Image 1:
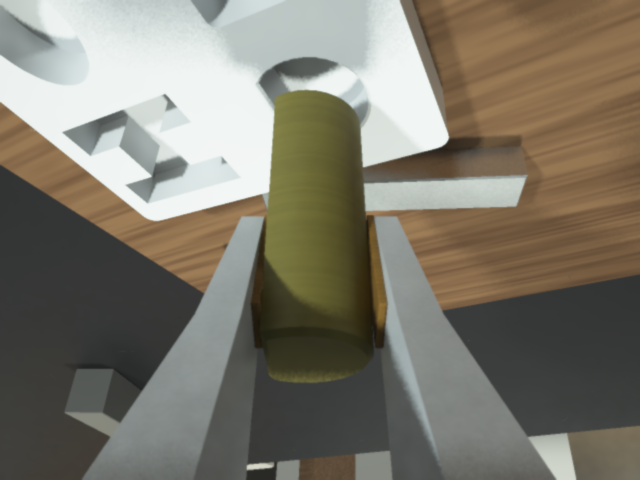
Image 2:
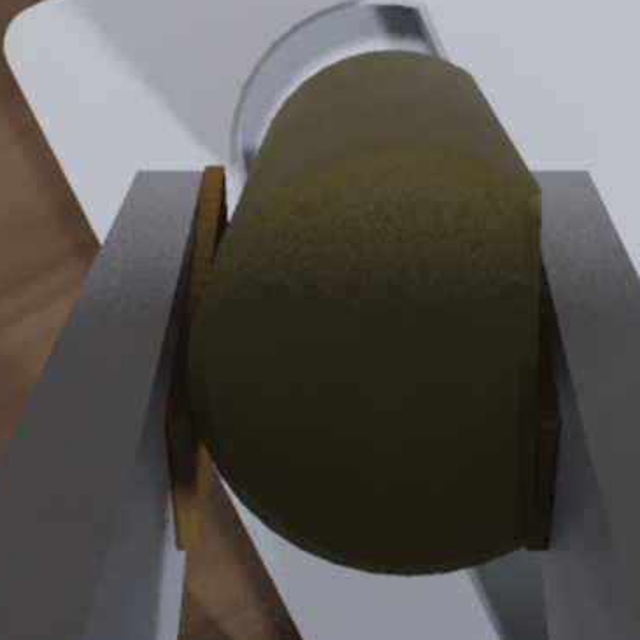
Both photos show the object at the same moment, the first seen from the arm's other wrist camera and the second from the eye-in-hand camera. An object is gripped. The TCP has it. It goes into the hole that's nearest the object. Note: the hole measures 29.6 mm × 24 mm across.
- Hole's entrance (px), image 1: x=311, y=106
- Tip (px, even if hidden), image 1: x=308, y=127
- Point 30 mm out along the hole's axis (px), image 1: x=305, y=199
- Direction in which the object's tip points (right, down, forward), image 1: [0.00, -0.83, 0.55]
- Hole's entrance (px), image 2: x=382, y=151
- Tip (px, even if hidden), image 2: x=391, y=184
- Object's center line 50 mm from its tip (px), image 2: x=406, y=327
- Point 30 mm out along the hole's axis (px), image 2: x=401, y=203
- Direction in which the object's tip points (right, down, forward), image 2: [0.00, -0.22, 0.98]
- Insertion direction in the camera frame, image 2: [-0.04, -0.20, 0.98]
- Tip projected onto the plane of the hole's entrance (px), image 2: x=386, y=169
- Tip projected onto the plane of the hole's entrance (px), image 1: x=309, y=100
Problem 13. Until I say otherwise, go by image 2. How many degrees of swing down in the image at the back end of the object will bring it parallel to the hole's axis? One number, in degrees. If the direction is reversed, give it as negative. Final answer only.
-1
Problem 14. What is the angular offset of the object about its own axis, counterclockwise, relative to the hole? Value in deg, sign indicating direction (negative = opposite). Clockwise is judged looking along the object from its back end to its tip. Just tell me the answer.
-25
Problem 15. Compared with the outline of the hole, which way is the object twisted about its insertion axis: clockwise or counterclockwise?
It's twisted clockwise.
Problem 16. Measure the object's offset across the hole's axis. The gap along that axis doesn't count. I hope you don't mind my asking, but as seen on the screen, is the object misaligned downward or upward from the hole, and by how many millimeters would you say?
Downward, 2 mm
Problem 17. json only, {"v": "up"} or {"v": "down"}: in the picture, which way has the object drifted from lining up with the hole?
{"v": "down"}
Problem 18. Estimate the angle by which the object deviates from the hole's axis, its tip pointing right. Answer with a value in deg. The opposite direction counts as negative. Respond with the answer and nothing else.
2
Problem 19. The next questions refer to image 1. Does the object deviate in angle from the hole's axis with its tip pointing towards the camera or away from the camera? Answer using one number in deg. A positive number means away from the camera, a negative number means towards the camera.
1
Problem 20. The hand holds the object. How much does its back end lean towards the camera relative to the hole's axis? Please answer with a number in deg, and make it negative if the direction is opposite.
1
